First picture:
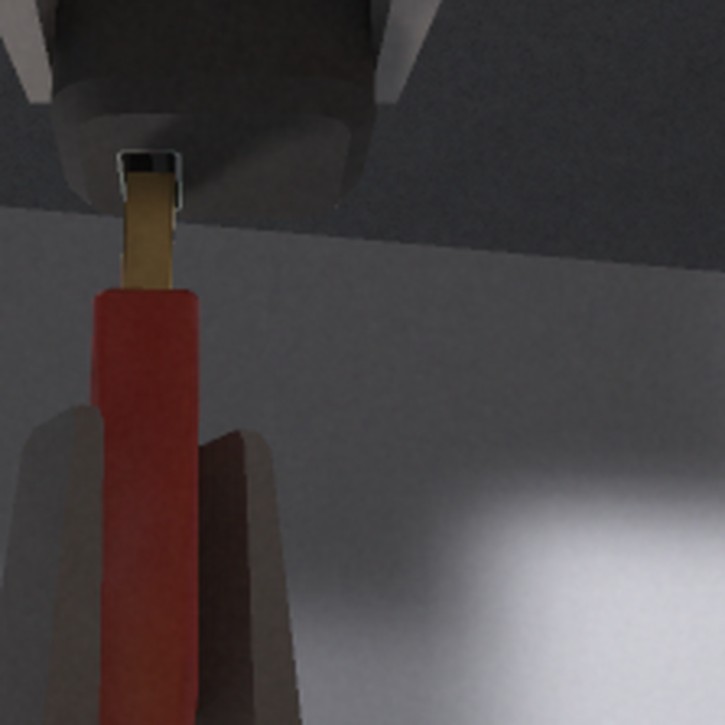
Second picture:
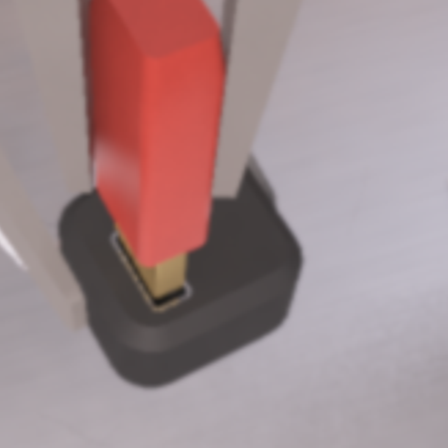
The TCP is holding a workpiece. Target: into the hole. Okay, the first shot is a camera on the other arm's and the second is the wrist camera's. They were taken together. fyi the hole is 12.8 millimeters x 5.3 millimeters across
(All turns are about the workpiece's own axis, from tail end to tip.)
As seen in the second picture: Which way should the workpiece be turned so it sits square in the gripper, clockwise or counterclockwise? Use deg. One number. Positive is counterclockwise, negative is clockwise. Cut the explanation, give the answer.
-28
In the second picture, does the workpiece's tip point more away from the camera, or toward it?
Away
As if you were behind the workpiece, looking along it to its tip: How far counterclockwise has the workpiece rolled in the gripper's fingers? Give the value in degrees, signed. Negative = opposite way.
28
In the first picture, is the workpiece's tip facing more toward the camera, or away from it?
Away
